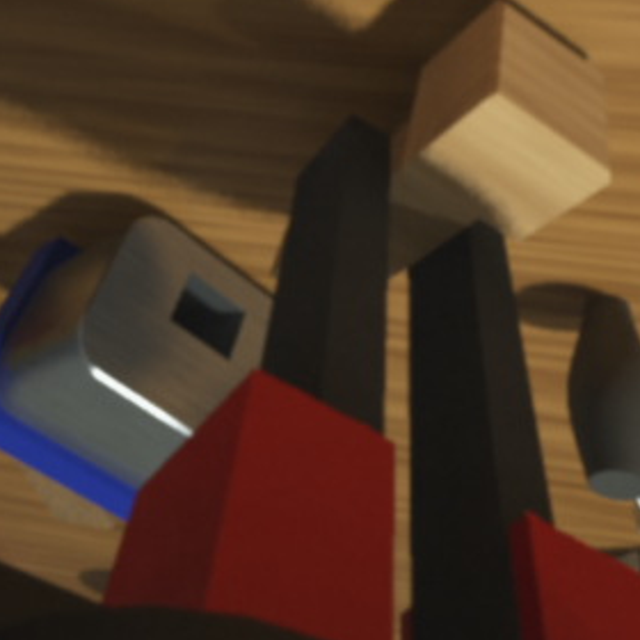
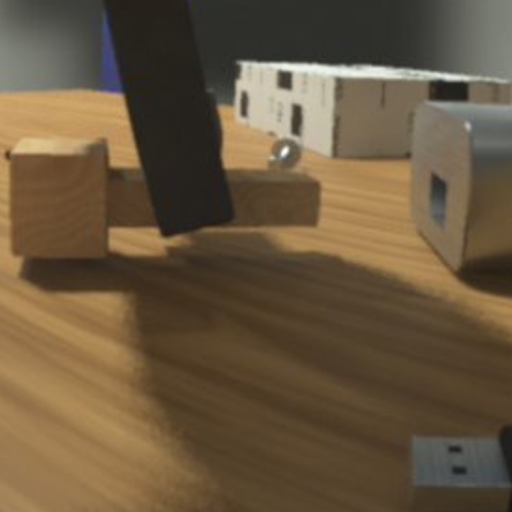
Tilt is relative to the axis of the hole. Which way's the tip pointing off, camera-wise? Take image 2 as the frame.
Away from the camera.

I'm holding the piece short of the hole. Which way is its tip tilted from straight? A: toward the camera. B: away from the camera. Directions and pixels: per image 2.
B

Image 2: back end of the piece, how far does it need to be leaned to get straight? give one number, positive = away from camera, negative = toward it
+12°

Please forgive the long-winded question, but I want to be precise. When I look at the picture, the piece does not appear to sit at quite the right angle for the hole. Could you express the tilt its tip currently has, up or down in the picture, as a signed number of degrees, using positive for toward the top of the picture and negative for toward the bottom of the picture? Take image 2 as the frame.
+2°

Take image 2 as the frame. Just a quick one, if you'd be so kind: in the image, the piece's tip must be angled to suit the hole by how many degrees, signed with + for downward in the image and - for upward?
+2°
